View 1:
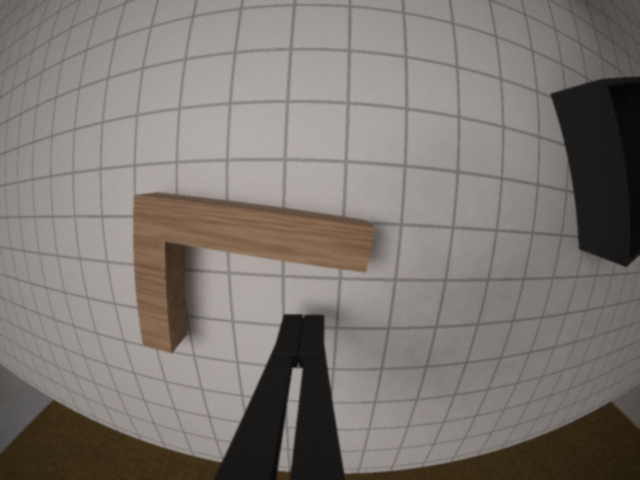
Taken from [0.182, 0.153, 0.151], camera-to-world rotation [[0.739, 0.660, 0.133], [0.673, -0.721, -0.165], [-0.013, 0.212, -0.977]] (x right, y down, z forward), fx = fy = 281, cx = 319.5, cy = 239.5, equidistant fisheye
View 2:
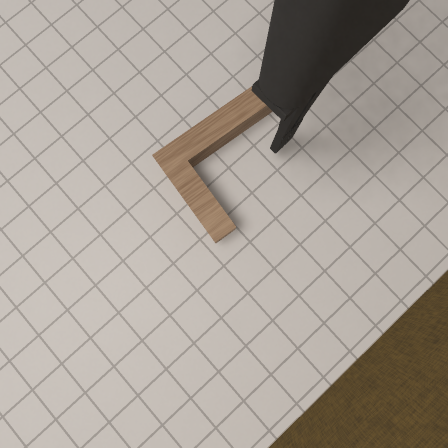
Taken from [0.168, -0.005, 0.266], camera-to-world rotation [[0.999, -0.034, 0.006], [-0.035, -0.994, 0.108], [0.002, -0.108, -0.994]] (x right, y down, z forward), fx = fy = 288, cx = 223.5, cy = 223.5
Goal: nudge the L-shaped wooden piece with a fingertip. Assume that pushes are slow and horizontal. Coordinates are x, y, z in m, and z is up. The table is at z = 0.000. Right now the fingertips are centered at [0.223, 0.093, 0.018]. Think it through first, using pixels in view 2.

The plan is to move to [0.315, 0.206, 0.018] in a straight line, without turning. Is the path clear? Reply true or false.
Path of the gripper's tip: [280, 143] to [371, 22]
Height above the table: 0.018 m to 0.018 m
Nothing is in the way.
Answer: true
